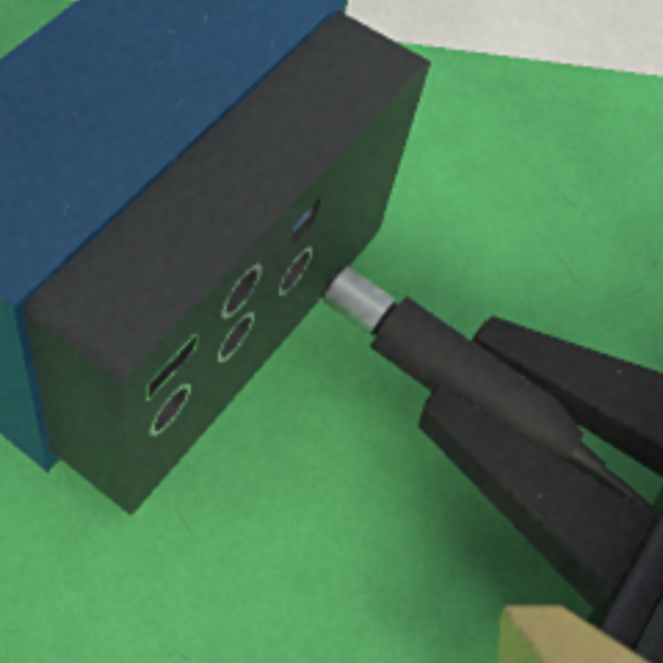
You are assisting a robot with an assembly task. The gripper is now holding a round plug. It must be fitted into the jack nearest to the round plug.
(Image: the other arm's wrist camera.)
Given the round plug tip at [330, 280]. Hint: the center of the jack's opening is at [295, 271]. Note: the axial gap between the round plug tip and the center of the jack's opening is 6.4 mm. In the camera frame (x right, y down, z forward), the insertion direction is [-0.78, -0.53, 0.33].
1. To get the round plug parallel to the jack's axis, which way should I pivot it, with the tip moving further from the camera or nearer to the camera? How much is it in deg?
3 deg further

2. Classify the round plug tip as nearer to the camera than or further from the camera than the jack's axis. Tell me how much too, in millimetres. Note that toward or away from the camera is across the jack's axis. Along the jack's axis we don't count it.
Hard to tell from this view: somewhere between 1.0 mm nearer and 9.0 mm further. I'd look again from closer, or from another side.
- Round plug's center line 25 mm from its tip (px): [435, 355]
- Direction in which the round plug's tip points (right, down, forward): [-0.78, -0.56, 0.29]
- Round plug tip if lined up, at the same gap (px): [321, 289]
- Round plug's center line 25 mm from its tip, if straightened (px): [438, 351]
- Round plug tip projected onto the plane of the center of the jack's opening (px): [304, 263]
